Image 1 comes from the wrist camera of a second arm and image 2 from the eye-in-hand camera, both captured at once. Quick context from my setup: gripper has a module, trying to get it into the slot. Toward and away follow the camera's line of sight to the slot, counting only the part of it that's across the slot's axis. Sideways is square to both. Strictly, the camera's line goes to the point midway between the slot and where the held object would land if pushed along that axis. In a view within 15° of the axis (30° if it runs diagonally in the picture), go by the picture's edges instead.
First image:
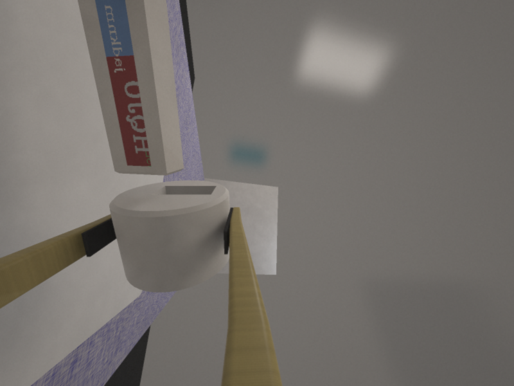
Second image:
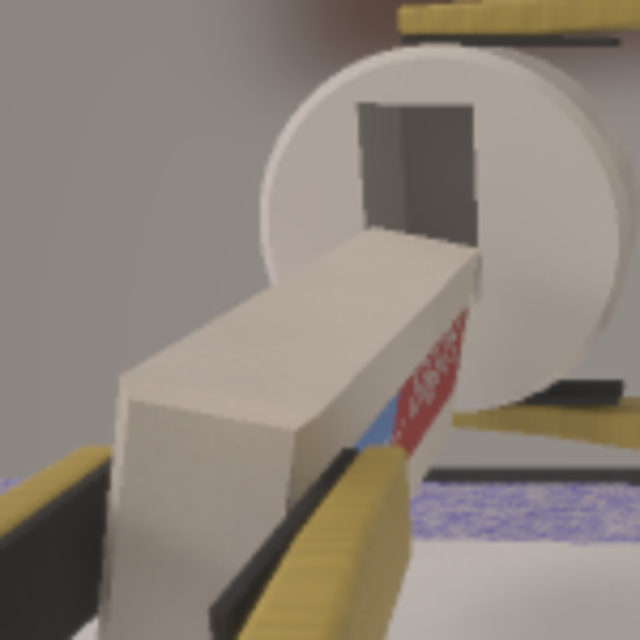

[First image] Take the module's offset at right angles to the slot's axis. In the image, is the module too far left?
Yes
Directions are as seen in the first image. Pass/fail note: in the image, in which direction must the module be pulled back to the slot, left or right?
Right
